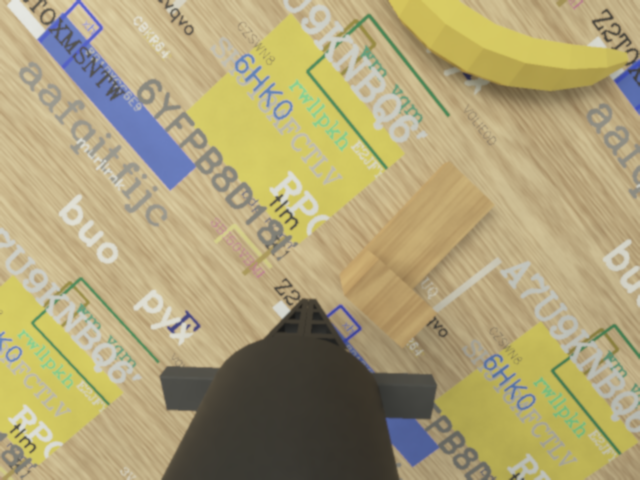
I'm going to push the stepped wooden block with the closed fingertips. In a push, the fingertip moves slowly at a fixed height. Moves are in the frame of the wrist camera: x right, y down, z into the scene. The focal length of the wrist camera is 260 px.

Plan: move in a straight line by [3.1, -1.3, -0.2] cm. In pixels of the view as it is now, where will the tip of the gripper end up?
[359, 284]

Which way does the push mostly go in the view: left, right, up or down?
right

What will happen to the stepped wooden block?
It slides along with almost no turn.

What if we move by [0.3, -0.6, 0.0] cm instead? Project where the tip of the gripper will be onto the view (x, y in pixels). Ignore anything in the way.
[313, 295]
